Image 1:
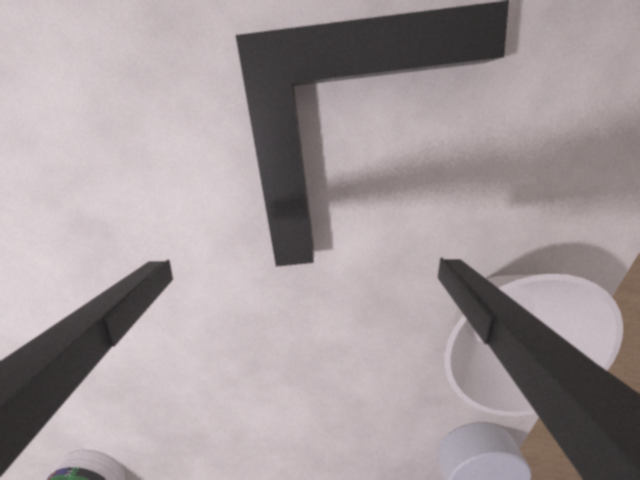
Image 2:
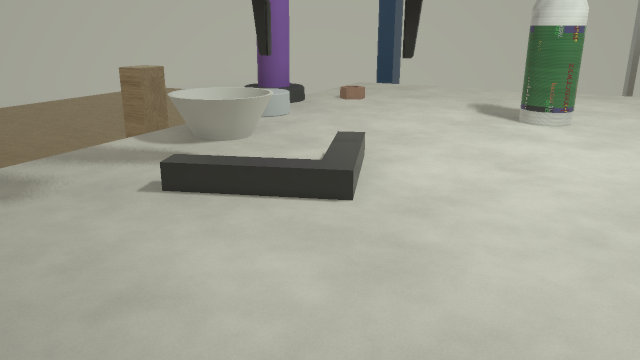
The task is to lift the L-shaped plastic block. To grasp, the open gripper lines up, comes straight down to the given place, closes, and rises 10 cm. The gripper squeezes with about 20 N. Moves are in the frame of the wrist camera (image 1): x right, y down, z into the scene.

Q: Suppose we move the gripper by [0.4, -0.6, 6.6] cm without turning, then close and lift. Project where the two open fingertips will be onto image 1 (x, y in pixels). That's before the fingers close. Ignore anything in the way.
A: [229, 249] and [404, 248]

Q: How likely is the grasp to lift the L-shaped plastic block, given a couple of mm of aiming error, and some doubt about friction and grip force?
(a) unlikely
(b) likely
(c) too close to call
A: c
